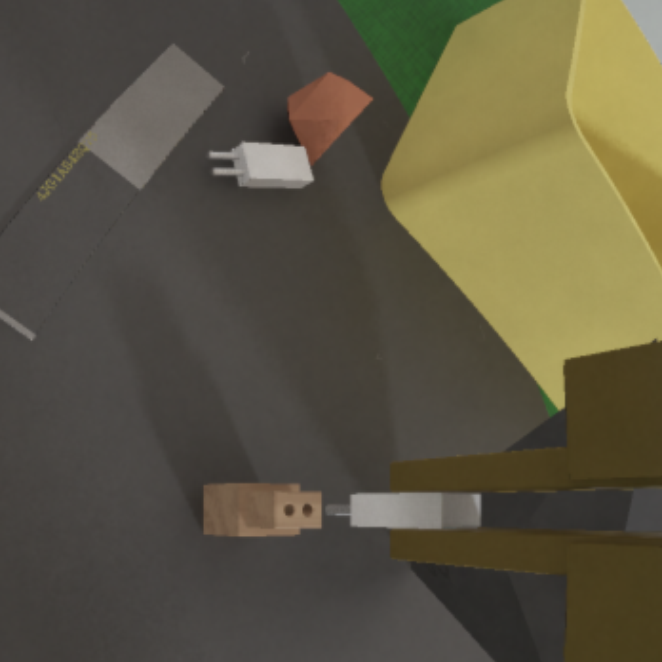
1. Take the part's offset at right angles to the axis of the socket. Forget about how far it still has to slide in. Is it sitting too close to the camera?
No
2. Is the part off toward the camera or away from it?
away
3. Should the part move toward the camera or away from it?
toward
